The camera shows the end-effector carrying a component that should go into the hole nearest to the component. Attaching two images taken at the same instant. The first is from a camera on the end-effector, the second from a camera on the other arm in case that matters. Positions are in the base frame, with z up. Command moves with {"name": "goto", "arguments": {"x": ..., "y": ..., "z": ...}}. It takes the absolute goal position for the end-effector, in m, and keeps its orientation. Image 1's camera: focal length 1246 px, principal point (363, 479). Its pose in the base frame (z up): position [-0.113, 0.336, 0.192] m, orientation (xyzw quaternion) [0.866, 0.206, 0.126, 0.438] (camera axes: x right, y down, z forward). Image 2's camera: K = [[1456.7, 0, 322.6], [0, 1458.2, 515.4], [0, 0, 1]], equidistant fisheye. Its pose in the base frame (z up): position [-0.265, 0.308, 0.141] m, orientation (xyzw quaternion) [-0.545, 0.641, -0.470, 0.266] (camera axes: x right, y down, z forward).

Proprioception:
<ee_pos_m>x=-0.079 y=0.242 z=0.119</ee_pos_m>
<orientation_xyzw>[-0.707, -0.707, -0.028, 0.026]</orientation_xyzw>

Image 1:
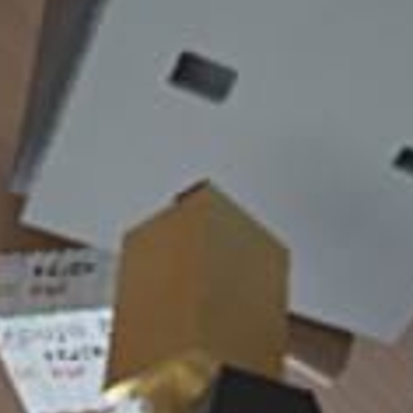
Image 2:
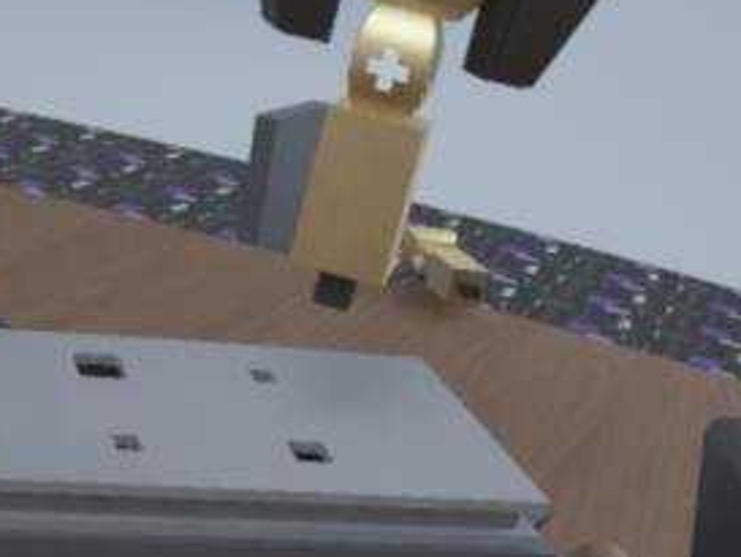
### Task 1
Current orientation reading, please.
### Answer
[-0.707, -0.707, -0.028, 0.026]

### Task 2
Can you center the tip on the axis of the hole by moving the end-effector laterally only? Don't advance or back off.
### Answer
{"name": "goto", "arguments": {"x": -0.081, "y": 0.242, "z": 0.119}}
